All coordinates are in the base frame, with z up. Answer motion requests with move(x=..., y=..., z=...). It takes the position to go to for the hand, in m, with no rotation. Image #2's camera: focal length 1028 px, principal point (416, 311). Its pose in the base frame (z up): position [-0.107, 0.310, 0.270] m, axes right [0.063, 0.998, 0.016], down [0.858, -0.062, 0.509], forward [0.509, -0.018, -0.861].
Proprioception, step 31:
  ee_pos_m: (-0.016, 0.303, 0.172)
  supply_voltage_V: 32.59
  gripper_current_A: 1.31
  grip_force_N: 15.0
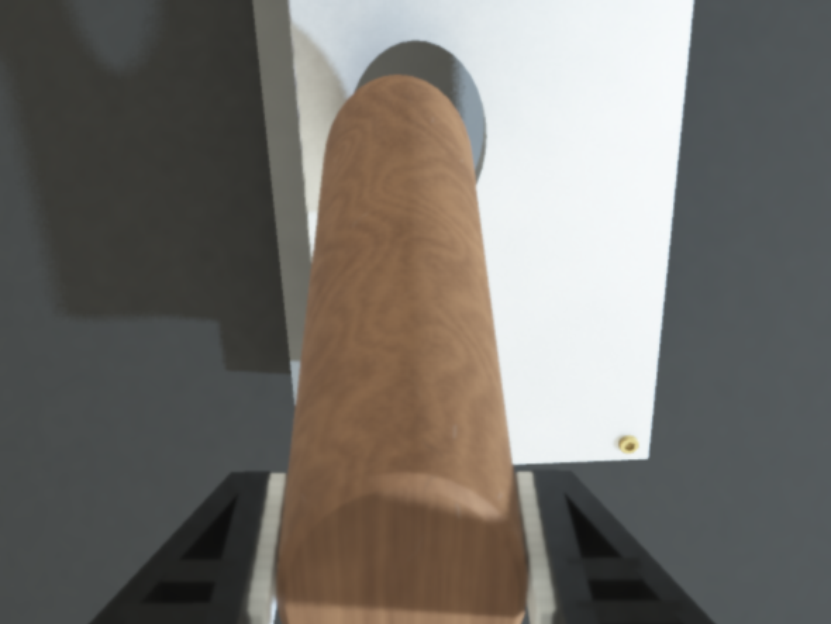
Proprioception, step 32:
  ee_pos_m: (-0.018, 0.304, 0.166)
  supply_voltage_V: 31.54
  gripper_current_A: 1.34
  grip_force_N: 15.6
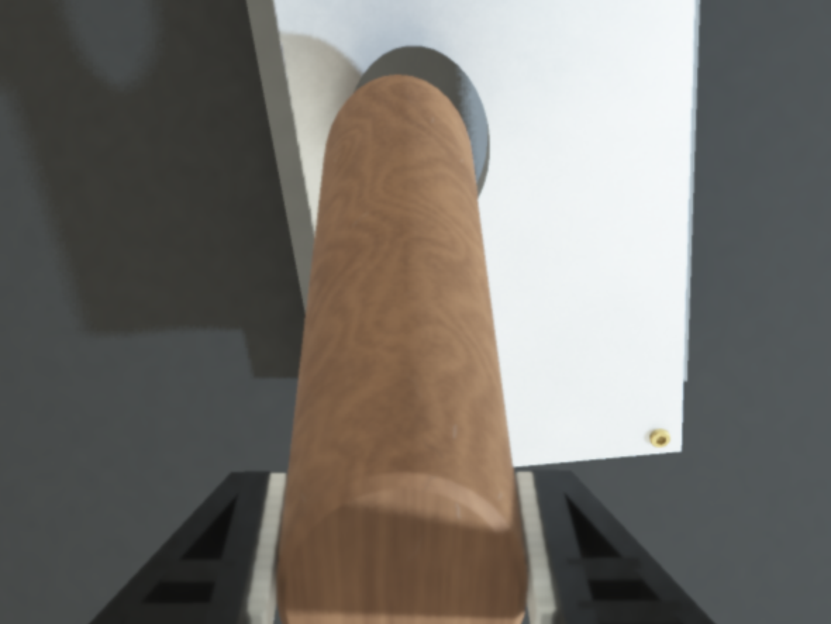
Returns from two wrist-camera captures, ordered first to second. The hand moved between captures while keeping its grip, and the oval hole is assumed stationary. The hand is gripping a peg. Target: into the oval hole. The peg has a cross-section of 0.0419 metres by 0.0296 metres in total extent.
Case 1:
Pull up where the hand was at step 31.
(-0.016, 0.303, 0.172)
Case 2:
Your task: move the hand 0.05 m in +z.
move(x=-0.018, y=0.304, z=0.216)
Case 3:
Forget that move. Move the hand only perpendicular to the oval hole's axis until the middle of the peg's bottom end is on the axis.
move(x=-0.018, y=0.308, z=0.166)
